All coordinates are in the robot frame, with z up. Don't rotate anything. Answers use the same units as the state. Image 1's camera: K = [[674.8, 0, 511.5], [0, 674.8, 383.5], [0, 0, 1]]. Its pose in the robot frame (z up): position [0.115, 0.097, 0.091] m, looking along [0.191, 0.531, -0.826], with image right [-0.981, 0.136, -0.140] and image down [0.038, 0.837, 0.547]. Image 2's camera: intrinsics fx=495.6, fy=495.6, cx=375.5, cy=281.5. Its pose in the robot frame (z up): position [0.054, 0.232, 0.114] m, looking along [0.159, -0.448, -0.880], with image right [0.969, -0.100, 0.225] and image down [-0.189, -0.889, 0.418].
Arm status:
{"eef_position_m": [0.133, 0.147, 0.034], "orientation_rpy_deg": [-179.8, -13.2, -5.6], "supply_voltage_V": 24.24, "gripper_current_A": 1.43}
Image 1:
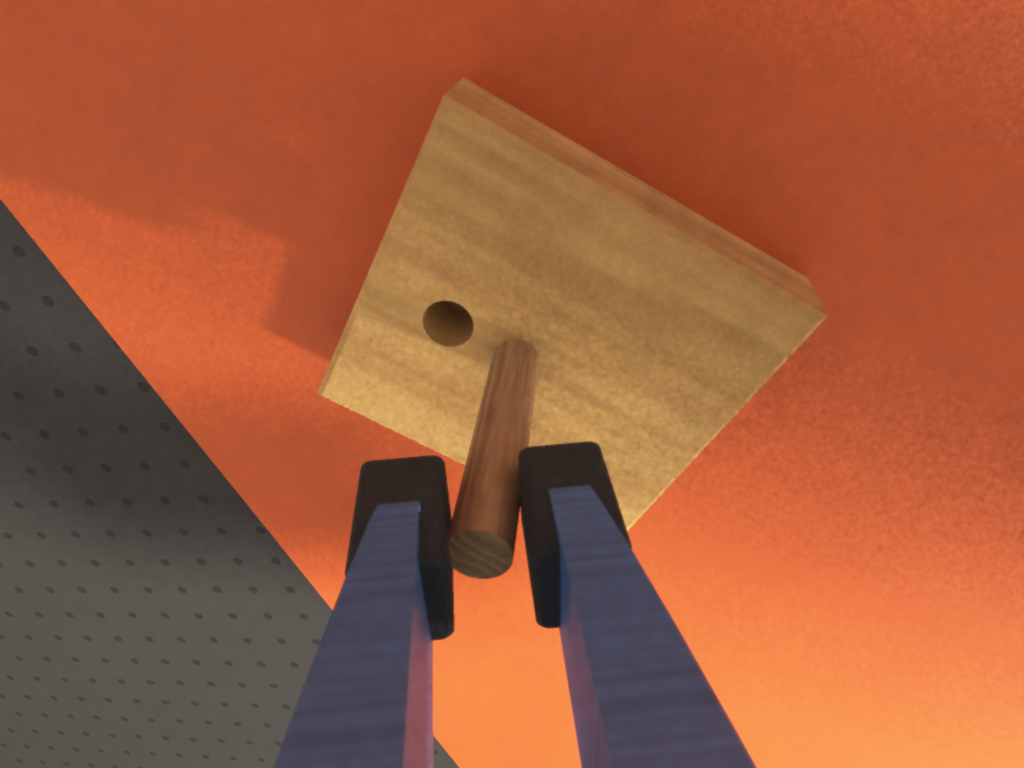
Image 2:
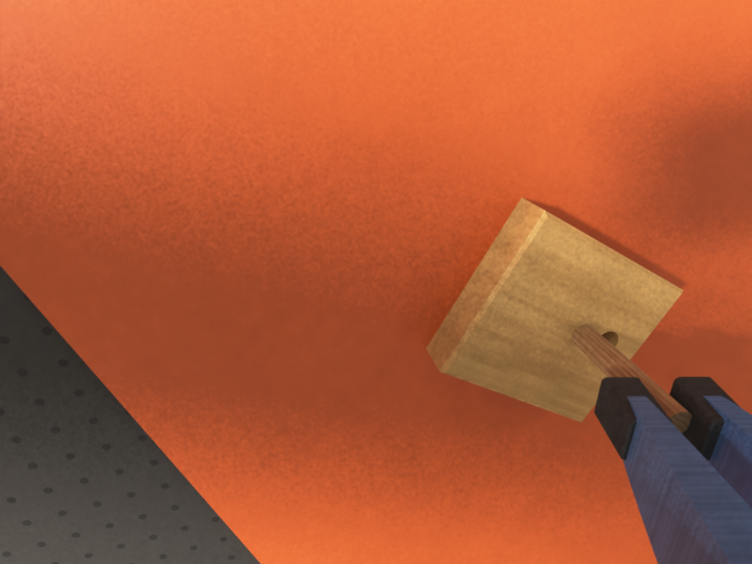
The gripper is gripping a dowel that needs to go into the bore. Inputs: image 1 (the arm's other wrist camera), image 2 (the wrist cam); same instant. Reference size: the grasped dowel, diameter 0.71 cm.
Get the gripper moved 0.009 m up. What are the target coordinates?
[0.133, 0.147, 0.043]
